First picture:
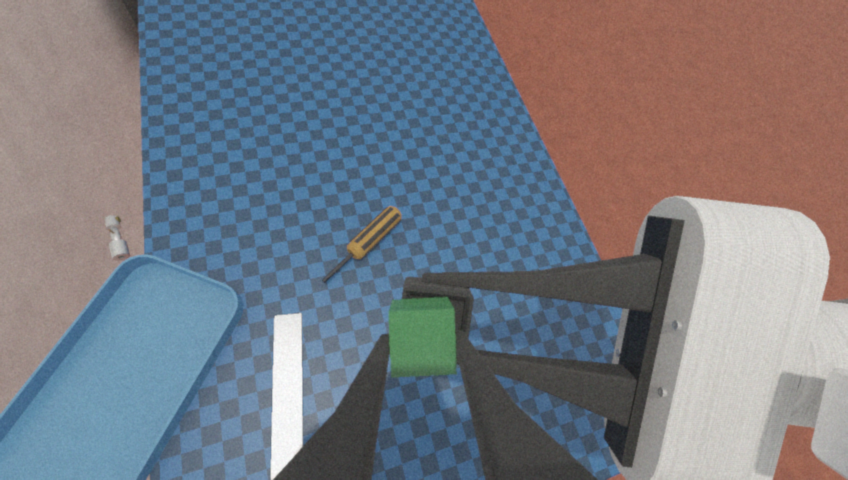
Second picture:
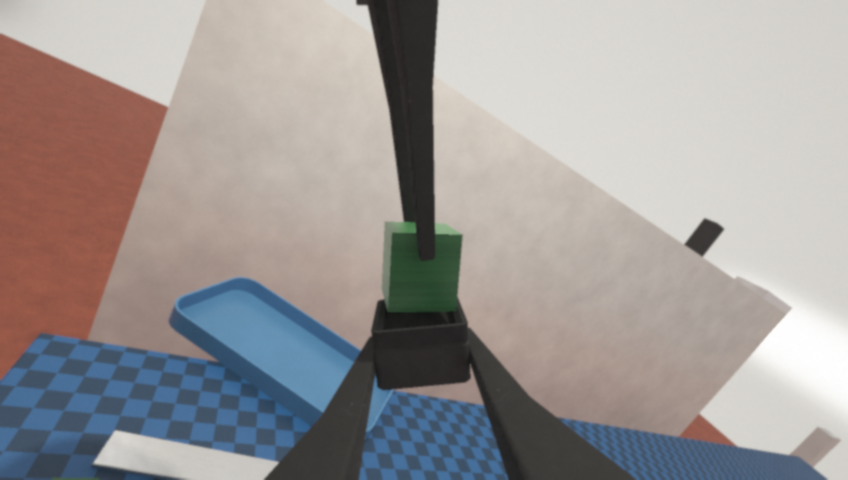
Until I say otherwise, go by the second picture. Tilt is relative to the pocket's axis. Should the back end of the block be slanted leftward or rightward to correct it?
It should be slanted leftward.
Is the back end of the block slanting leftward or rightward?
It slants rightward.
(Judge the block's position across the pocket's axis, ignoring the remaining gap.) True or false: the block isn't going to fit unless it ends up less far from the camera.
True
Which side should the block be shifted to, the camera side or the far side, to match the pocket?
The camera side, 6.8 mm.
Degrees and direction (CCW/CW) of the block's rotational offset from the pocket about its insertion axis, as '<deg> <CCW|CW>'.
9 CCW
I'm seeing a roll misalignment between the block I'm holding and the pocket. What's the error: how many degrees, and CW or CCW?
9° CCW
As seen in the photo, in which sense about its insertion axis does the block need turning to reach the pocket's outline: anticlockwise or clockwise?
clockwise
